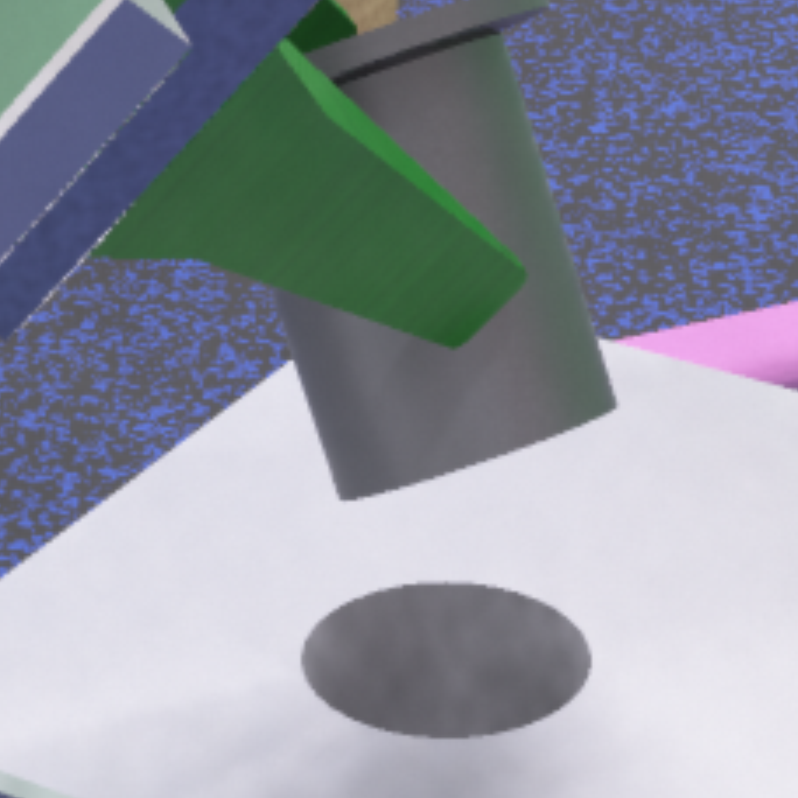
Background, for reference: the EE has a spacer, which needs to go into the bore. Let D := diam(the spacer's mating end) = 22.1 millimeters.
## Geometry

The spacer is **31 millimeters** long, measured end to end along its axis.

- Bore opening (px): [445, 657]
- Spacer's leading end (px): [477, 452]
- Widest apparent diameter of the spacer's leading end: 293 px
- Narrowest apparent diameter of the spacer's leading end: 21 px
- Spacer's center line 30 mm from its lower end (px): [352, 61]
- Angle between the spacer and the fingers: 51.5 degrees
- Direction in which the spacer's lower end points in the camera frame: [0.32, 0.92, 0.21]
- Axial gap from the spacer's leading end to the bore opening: 16.7 mm
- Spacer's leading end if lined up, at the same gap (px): [449, 468]
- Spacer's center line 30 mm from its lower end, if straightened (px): [486, 71]
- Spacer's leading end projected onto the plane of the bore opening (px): [473, 641]
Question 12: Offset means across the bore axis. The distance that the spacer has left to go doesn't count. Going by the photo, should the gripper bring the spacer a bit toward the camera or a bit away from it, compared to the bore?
A bit toward the camera, 2.4 mm.
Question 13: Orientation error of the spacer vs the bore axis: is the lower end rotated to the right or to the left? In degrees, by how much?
Right, 19.0 degrees
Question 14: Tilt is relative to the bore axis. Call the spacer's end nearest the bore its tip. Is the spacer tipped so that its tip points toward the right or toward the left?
Its tip points toward the right.
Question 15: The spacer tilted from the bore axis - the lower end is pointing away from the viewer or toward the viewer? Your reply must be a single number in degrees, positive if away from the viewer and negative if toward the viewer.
-24.8
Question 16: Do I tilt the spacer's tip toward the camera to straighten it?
No.
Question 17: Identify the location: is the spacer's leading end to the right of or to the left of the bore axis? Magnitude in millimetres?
Right, 2.1 mm
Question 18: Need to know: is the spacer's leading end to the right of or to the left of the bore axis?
Right
